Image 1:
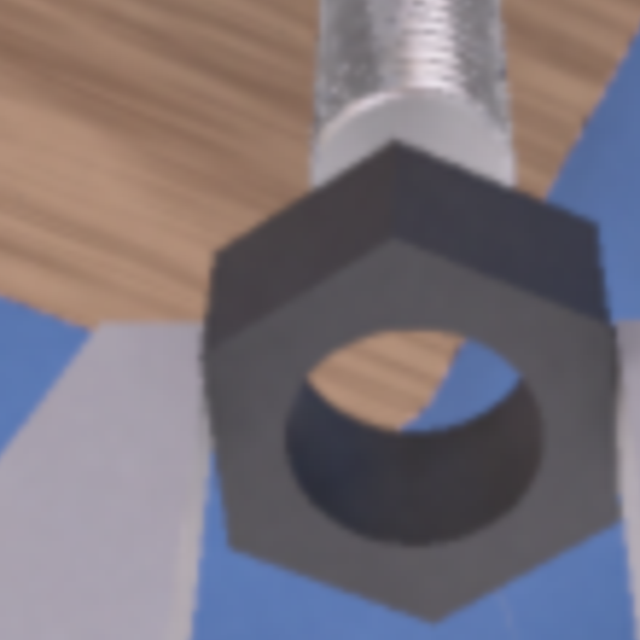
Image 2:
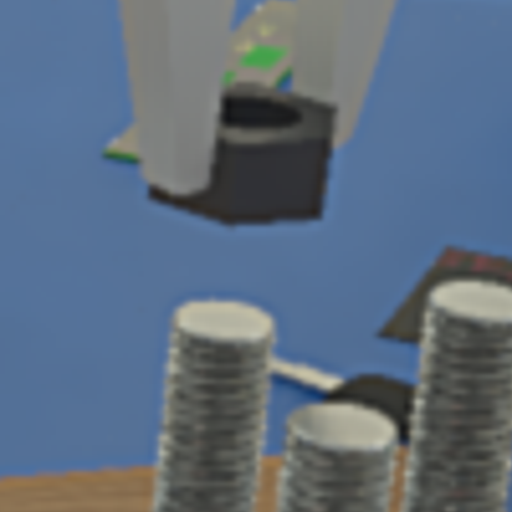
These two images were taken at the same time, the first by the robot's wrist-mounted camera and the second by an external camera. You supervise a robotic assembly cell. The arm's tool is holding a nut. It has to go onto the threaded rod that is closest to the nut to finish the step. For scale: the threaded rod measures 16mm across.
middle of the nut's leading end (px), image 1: (414, 329)
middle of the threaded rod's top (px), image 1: (412, 183)
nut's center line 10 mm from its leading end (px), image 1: (414, 410)
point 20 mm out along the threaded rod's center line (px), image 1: (414, 320)
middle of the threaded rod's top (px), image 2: (224, 318)
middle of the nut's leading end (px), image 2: (237, 194)
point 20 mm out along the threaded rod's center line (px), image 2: (236, 201)
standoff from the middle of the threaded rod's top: 21.1 mm
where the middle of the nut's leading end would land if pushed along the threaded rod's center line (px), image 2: (224, 318)
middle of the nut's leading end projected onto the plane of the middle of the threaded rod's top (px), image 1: (412, 183)
